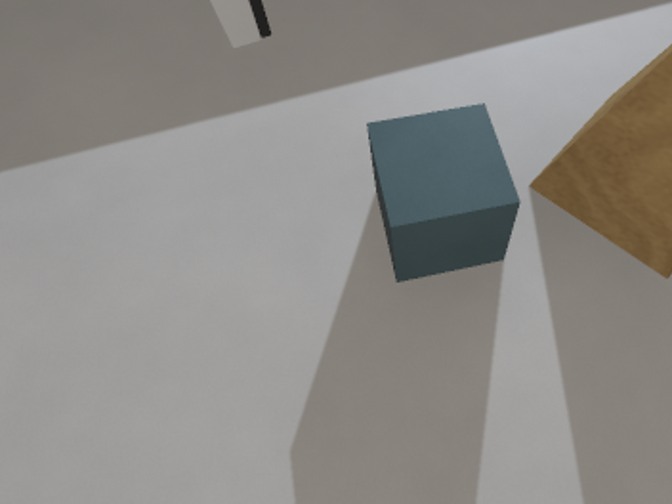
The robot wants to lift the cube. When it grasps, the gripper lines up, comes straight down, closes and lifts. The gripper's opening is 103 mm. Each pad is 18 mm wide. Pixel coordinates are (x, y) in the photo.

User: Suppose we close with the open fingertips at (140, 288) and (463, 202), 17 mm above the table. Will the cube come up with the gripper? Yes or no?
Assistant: No
